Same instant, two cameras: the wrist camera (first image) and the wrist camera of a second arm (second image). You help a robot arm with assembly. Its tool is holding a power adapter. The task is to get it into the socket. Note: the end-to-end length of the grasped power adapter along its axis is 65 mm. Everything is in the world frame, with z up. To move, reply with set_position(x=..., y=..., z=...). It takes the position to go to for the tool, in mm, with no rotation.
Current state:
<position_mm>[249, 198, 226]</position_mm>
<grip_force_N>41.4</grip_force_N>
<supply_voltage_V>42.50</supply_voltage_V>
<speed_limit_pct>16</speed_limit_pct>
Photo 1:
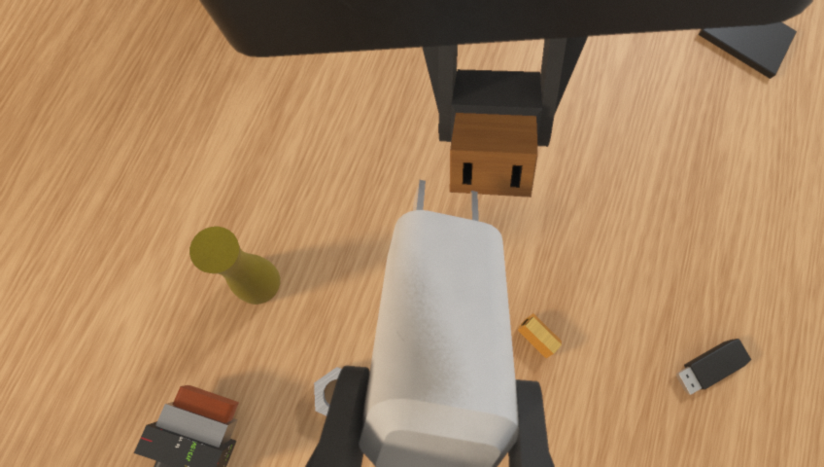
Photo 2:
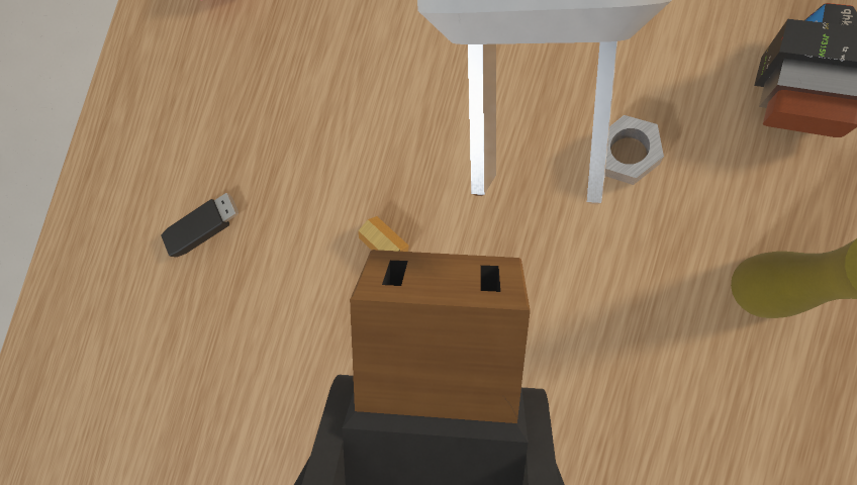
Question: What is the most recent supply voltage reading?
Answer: 42.50 V
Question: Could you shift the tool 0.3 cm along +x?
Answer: set_position(x=252, y=198, z=226)
